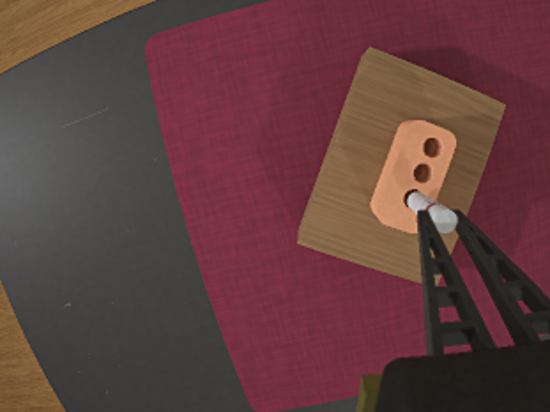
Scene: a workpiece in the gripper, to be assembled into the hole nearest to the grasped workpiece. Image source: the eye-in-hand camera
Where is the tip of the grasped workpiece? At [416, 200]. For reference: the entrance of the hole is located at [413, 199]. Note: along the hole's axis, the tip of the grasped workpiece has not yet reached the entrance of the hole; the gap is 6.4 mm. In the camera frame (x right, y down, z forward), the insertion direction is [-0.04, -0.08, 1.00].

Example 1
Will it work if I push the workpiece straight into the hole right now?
Yes. It's lined up and straight, so push it straight in.
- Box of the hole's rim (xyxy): [404, 189, 423, 208]
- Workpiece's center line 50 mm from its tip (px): [444, 220]
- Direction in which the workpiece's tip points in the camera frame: [-0.04, -0.08, 1.00]
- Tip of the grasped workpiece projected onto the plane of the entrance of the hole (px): [413, 198]
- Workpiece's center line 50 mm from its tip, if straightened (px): [444, 220]
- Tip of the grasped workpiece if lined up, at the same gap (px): [416, 200]
